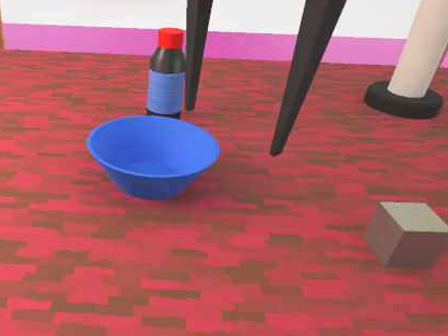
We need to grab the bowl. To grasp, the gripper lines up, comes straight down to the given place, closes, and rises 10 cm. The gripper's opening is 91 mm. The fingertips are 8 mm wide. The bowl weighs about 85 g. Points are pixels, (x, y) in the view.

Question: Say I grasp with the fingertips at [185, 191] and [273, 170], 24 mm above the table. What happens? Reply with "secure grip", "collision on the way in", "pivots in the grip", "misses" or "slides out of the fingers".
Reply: collision on the way in
